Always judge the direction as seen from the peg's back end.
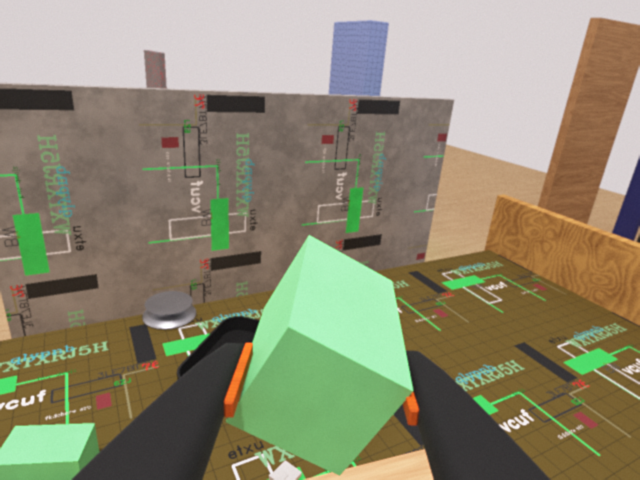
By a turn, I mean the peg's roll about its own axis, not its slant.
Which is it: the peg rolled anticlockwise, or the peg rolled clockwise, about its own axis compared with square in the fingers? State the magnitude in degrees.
27.9° clockwise
